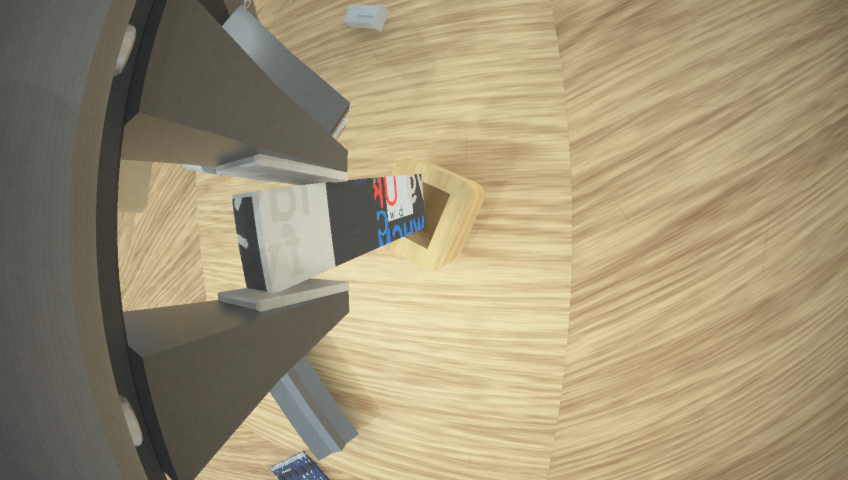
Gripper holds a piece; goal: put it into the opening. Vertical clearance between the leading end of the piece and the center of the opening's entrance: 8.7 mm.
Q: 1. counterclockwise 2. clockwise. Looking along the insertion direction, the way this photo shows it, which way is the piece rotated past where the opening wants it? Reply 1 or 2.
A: 1
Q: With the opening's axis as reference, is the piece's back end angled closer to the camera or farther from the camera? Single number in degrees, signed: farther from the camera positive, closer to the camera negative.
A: +1
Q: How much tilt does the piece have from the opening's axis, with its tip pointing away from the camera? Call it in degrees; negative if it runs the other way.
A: -1
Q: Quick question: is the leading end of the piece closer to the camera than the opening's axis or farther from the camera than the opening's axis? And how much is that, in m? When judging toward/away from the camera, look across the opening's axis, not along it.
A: Farther, 0.0002 m
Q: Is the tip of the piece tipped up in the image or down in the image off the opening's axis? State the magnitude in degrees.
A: Up, 5°
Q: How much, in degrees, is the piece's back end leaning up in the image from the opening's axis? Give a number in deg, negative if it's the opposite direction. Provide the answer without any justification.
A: -5
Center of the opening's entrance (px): (425, 215)
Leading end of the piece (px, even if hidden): (414, 200)
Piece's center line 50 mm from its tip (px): (326, 223)
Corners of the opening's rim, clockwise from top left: (422, 181), (450, 194), (427, 249), (401, 235)
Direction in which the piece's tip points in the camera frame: [0.40, -0.20, 0.90]
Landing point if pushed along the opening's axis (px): (423, 200)
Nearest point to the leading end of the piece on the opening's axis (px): (415, 216)
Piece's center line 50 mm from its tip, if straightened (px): (327, 204)
